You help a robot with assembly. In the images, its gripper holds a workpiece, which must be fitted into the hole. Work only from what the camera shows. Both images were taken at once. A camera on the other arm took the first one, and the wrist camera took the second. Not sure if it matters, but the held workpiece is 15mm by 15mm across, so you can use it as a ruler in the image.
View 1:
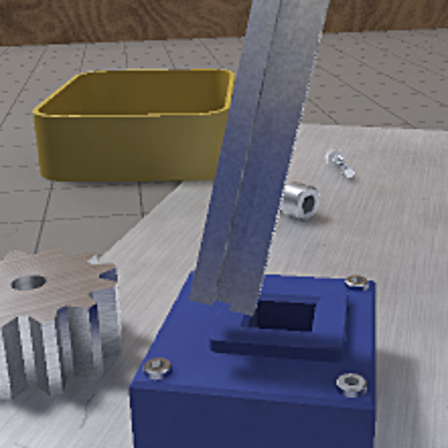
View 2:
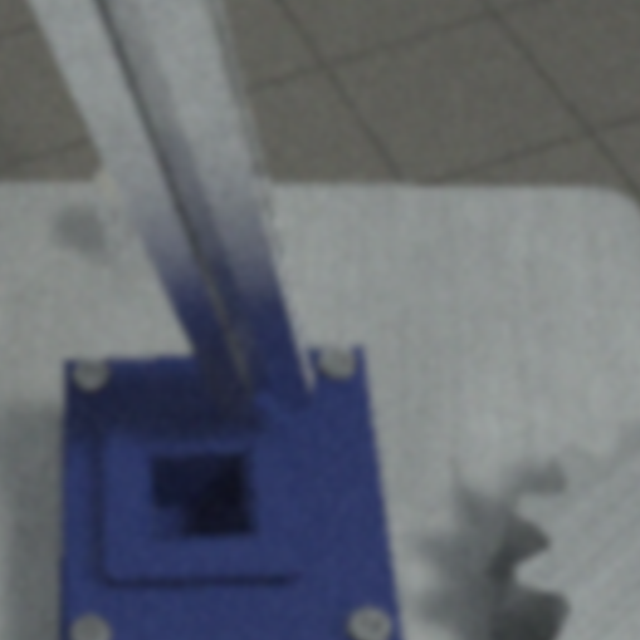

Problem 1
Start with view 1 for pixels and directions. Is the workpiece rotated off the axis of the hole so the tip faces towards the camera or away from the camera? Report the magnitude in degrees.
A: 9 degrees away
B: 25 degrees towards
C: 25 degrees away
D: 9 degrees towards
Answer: D

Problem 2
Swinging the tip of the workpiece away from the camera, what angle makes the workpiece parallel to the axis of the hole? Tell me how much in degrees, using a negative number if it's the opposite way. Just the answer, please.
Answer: +9

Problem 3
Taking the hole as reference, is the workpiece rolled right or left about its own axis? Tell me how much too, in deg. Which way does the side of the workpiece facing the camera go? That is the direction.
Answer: Right, 2 degrees

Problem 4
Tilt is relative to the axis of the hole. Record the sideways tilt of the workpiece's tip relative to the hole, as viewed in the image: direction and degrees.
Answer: Left, 13°

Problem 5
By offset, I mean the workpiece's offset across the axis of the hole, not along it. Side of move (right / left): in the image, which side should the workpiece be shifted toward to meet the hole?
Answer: Right

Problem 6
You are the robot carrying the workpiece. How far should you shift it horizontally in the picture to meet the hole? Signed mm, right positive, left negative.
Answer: +13.9 mm

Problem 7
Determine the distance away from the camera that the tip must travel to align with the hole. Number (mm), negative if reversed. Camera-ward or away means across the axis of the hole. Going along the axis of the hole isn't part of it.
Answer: +13.5

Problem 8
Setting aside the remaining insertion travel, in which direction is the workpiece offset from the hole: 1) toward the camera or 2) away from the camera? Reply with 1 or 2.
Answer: 1
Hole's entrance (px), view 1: (282, 311)
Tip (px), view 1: (225, 298)
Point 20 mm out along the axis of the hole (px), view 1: (282, 240)
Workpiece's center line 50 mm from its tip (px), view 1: (272, 88)
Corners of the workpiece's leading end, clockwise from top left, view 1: (200, 281), (259, 296), (253, 316), (188, 300)
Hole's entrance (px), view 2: (198, 489)
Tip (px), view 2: (264, 373)
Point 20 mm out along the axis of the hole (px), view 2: (197, 423)
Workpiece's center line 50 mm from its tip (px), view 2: (208, 213)
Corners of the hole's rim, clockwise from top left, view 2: (149, 451), (243, 447), (249, 530), (151, 533)
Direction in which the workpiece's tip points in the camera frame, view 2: [0.31, 0.33, 0.89]
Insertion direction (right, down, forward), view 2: [0.11, 0.51, 0.86]
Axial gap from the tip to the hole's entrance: 10.9 mm
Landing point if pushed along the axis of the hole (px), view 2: (262, 410)
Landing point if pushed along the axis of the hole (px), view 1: (226, 338)

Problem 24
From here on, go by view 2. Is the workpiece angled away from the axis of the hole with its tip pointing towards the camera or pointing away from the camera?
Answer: Away

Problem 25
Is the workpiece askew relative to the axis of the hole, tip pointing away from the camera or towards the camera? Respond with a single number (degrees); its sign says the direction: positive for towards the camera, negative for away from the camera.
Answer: -11
